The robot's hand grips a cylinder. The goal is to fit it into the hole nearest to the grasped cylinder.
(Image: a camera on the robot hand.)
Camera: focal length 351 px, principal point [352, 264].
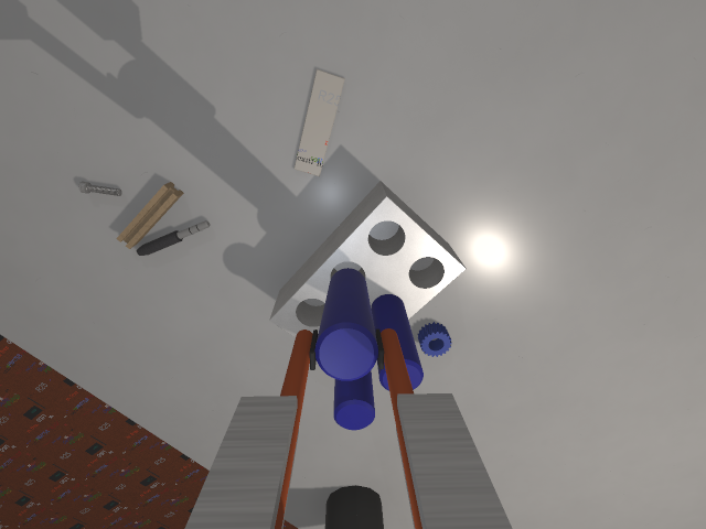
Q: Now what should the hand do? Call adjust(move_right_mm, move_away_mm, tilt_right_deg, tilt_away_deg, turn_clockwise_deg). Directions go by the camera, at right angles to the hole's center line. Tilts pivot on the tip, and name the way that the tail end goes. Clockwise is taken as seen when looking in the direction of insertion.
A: adjust(0.0, 1.2, 1, 14, 0)
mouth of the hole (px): [347, 277]
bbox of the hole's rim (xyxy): [330, 261, 365, 292]
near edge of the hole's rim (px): [347, 261]
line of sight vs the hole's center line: 27.6°
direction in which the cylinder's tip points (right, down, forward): [-0.01, -0.20, 0.98]
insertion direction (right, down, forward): [-0.02, -0.43, 0.90]
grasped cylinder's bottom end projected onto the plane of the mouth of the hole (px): [347, 276]
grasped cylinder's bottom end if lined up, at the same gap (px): [348, 286]
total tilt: 13.7°
